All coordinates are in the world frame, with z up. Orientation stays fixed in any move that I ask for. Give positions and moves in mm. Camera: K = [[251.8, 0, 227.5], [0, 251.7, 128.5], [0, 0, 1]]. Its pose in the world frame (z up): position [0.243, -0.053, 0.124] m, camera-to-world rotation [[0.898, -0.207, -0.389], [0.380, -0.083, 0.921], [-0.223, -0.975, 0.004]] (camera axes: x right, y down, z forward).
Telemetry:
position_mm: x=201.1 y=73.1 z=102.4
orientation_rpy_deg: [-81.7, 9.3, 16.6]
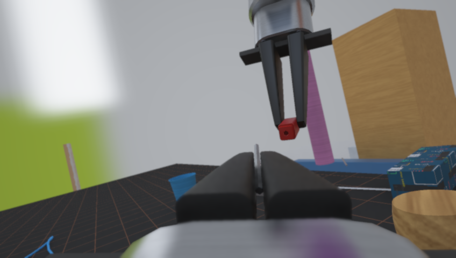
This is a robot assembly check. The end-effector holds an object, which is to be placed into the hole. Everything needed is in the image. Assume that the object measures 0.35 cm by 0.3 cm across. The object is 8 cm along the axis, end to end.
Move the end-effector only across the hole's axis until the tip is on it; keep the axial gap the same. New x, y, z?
x=219.0 y=73.1 z=102.6
